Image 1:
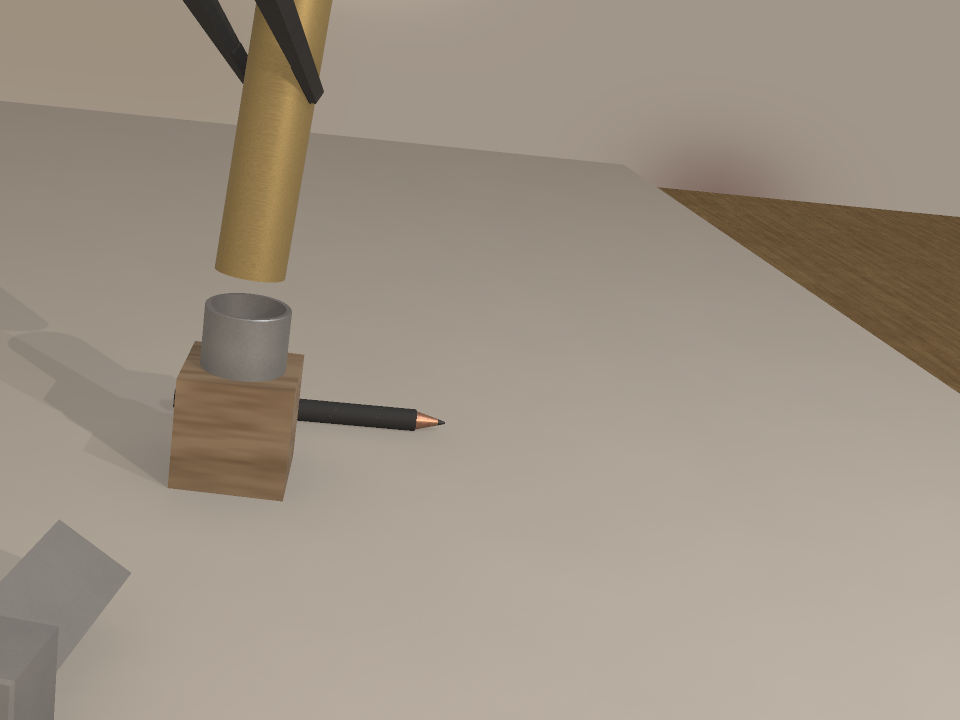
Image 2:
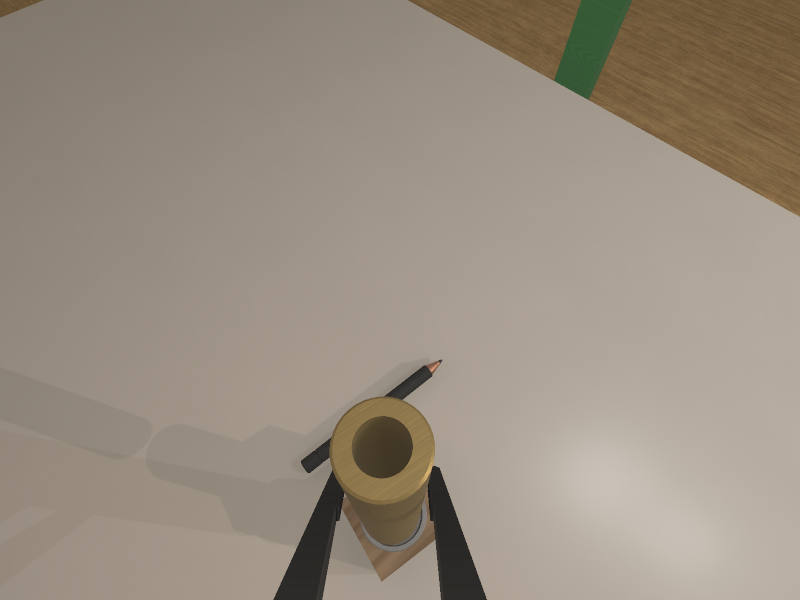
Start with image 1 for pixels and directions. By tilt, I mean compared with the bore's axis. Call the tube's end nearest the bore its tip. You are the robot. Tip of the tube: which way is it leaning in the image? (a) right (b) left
b
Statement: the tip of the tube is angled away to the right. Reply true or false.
false
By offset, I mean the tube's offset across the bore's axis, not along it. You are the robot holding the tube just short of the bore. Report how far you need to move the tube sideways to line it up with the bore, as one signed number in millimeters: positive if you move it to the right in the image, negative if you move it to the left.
+0.8 mm
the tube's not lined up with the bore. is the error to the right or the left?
to the left
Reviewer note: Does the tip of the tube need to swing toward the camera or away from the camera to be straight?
The tip needs to swing 5° away from the camera.
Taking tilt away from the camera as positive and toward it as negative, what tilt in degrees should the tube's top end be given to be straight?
-5°
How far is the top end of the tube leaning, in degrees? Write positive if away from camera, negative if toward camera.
+5°
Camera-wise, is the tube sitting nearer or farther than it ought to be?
farther
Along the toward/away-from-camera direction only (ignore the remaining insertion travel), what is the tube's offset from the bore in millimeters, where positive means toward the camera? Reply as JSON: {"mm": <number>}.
{"mm": -0.8}
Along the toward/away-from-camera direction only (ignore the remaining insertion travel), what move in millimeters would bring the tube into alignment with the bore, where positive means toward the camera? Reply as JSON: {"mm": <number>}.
{"mm": 0.8}
